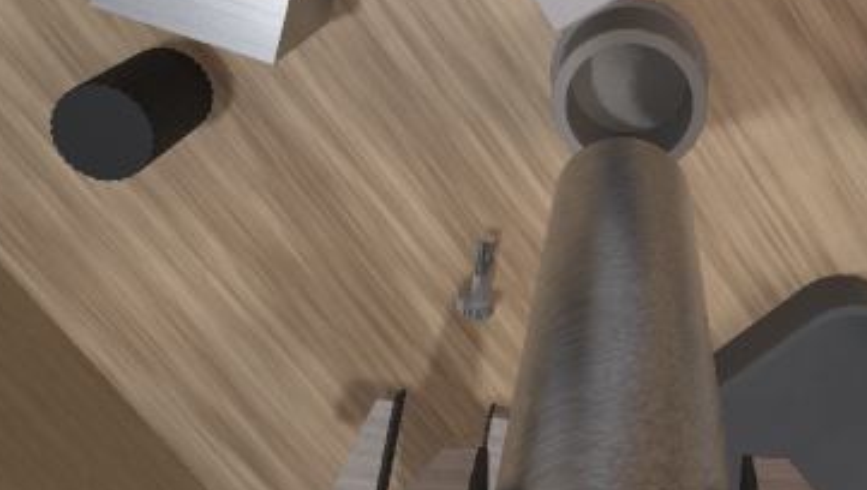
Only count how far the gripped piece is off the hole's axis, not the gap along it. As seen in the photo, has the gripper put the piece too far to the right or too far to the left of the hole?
It has put it too far to the left.
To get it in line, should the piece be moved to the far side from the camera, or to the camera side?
To the camera side, 6 mm.
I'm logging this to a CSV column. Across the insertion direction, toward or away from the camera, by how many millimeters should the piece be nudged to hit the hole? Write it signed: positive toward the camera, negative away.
6
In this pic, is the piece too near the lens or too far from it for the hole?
Too far
